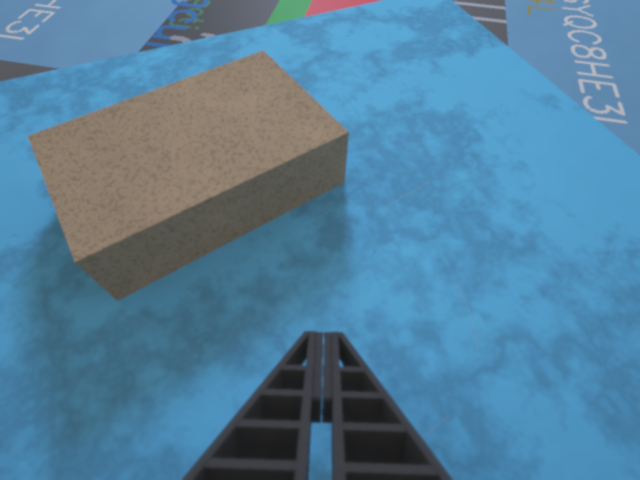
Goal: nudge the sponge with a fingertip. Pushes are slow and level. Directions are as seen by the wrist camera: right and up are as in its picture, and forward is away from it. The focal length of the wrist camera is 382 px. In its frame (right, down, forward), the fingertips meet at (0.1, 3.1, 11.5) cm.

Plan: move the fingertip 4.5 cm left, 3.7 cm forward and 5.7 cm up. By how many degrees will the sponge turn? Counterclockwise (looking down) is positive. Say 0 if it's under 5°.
0
